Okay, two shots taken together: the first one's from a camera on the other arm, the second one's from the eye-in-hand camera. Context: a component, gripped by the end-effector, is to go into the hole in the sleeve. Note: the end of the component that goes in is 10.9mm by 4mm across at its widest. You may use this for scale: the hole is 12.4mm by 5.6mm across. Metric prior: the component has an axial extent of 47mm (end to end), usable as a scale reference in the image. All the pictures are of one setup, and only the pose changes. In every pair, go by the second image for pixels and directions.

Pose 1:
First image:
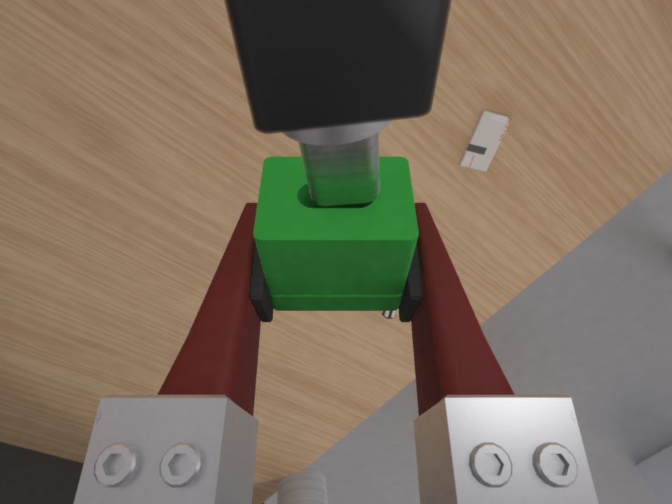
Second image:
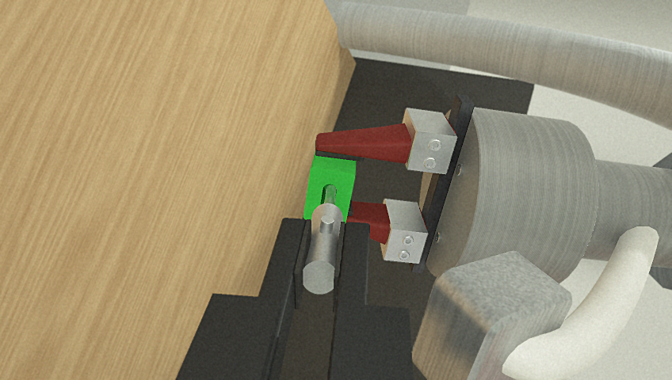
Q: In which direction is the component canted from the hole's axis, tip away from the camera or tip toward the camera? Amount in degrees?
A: 6° toward

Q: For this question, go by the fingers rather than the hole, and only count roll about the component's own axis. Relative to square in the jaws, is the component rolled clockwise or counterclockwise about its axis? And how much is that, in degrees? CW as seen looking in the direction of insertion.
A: 6° clockwise

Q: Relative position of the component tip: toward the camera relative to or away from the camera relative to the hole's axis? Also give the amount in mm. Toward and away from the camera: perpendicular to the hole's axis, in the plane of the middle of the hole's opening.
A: 1.4 mm toward

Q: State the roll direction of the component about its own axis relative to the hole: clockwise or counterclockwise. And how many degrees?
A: 2° counterclockwise
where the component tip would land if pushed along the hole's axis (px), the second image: (330,194)
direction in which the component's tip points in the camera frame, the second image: [0.07, -0.57, 0.82]

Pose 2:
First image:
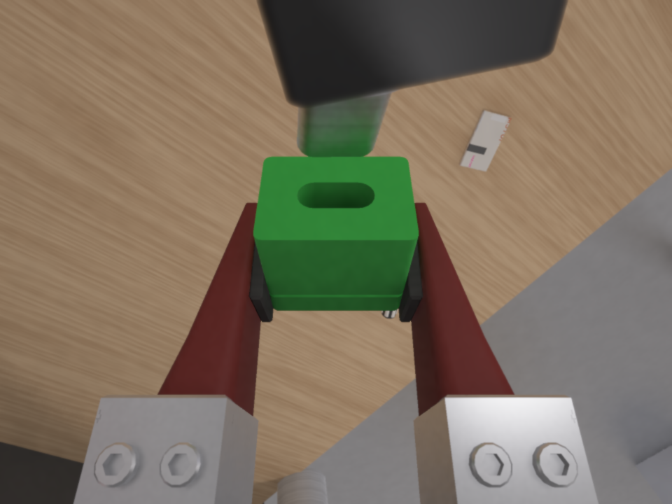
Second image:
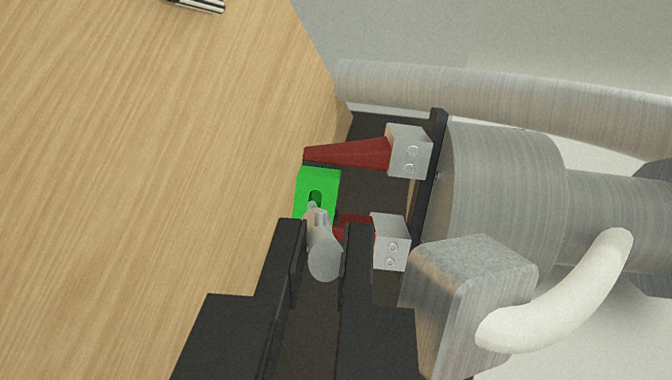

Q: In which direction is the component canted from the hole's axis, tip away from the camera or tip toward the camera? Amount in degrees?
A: 8° away

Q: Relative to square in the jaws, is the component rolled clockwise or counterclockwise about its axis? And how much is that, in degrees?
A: 1° counterclockwise

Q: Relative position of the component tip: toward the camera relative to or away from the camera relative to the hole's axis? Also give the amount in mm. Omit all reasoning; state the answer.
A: 0.1 mm away

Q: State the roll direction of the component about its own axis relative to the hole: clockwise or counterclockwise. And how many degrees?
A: 6° counterclockwise
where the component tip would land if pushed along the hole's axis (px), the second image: (314,203)
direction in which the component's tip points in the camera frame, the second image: [-0.15, -0.28, 0.95]

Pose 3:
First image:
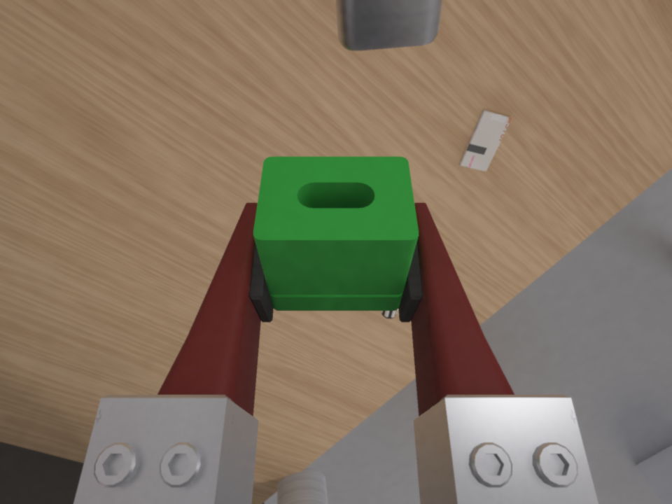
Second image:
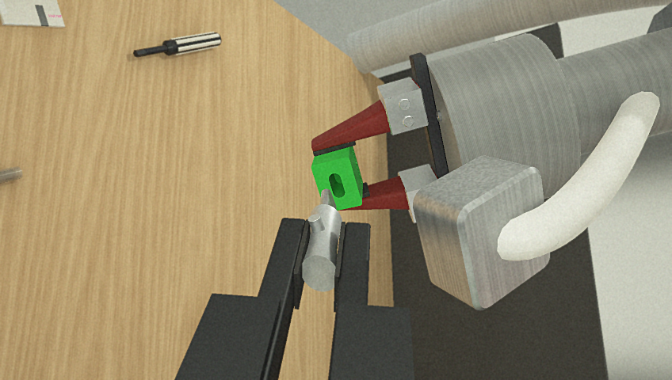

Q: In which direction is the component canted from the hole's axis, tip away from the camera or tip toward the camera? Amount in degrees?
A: 4° toward

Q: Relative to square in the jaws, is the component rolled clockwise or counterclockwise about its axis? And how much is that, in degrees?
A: 19° counterclockwise

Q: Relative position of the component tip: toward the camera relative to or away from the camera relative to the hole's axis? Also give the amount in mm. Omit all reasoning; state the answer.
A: 5.2 mm toward

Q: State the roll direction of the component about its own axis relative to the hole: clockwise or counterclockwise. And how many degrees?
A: 1° counterclockwise
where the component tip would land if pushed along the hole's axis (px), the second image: (333,174)
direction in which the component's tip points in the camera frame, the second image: [0.05, -0.50, 0.87]

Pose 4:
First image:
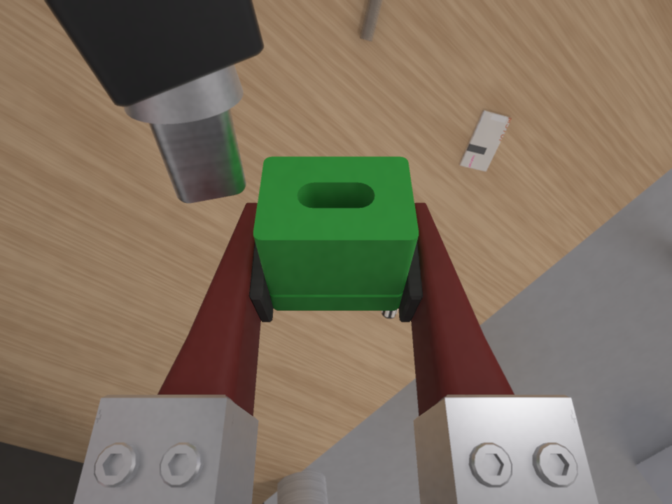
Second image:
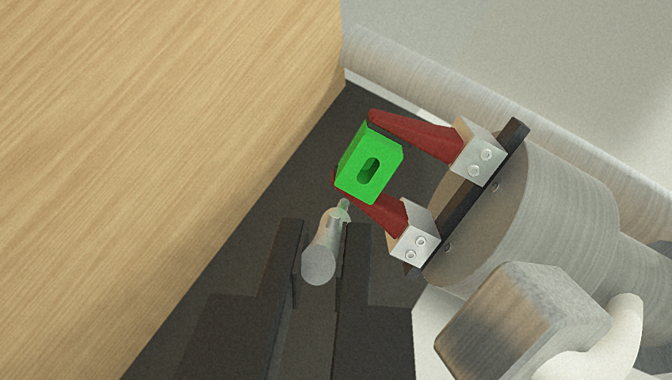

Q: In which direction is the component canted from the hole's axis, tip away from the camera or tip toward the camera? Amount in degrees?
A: 2° away

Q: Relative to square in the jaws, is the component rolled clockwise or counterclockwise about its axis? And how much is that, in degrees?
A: 11° clockwise

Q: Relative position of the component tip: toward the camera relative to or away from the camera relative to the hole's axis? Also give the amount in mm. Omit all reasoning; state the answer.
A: 17.8 mm away

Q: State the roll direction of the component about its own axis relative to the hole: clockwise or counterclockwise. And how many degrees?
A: 16° counterclockwise
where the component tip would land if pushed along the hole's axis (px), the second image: (342,209)
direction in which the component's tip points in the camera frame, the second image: [0.19, -0.35, 0.92]
